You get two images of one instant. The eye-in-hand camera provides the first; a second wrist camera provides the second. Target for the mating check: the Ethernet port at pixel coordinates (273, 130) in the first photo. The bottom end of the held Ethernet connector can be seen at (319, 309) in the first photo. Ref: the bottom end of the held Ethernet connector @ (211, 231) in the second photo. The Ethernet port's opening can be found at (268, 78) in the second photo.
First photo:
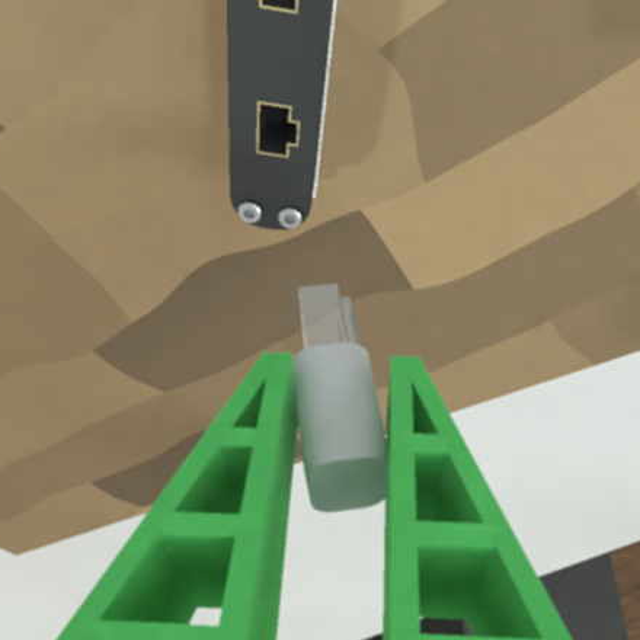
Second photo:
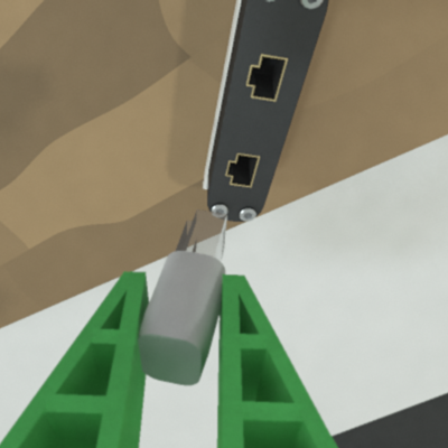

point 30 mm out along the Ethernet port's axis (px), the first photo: (257, 204)
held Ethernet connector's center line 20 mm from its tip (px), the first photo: (334, 398)
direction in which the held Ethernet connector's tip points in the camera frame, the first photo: [-0.15, -0.81, 0.57]
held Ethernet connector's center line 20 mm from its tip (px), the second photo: (190, 296)
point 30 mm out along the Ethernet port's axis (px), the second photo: (274, 135)
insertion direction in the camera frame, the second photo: [0.04, -0.80, 0.60]
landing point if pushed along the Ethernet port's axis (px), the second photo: (215, 86)
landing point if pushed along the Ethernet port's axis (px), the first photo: (338, 120)
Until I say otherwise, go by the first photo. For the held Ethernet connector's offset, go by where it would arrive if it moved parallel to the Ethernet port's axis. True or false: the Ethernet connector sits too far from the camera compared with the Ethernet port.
False
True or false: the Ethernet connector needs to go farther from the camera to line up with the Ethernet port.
True
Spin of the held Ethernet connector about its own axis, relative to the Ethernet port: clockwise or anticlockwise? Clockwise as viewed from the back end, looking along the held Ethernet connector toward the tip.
anticlockwise
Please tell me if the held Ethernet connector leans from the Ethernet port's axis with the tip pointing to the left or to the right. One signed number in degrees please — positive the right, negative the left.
-11
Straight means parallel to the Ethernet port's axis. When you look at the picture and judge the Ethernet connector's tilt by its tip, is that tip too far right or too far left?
The tip is too far left.
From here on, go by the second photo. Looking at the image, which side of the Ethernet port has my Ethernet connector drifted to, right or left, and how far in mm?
Left, 15.9 mm
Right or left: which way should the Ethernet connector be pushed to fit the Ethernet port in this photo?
It should be pushed to the right.
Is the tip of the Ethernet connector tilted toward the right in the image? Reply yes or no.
yes
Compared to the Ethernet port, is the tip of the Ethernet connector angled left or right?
Right.
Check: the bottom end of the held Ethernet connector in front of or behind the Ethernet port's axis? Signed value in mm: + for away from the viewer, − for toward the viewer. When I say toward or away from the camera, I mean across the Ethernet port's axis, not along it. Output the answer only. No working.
0.8
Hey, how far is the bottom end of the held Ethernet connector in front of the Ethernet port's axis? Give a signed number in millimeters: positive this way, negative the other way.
-0.8
